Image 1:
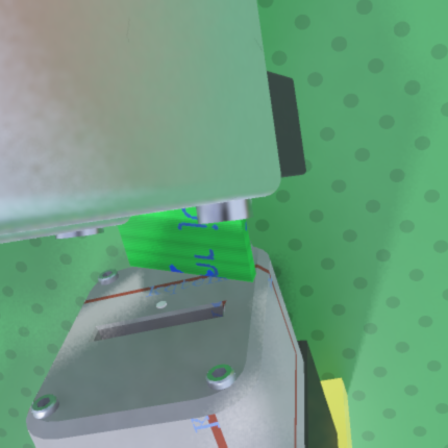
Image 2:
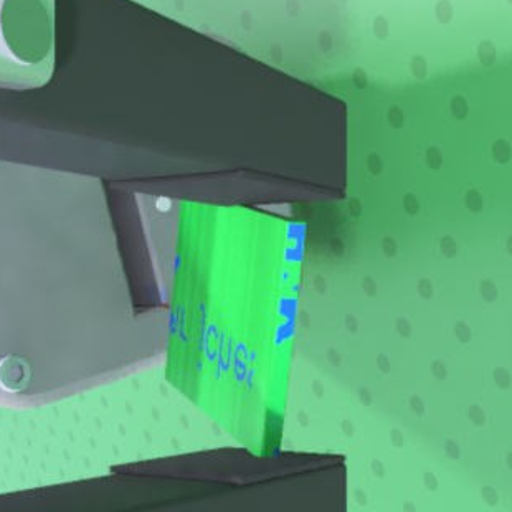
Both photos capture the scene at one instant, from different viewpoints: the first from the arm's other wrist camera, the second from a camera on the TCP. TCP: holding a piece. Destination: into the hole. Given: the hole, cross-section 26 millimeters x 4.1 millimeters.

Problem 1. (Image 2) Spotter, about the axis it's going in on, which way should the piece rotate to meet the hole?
Counterclockwise
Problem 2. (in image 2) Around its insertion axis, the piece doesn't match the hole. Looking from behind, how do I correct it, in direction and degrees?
Counter-clockwise by 16°
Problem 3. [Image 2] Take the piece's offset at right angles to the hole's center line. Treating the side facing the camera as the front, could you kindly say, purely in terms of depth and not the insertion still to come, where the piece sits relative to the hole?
Behind it
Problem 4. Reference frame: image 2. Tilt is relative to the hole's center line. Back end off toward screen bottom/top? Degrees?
Toward screen bottom, 11°
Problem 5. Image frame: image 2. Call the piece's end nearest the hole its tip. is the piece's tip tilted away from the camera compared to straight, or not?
yes
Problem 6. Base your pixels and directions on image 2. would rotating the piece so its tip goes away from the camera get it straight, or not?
no
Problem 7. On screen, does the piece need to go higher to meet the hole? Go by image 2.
Yes
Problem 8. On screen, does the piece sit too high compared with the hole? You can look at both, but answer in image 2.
No
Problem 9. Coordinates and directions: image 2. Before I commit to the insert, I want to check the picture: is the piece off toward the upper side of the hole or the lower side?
It's off toward the lower side in the picture.
